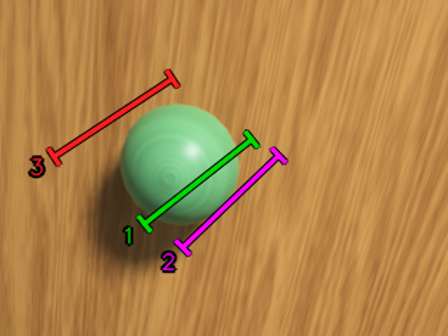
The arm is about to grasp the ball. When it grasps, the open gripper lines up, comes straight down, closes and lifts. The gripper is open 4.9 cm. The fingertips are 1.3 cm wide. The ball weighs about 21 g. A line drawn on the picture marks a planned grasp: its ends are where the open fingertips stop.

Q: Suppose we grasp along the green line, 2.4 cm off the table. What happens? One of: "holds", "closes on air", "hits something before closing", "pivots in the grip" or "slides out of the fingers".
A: holds
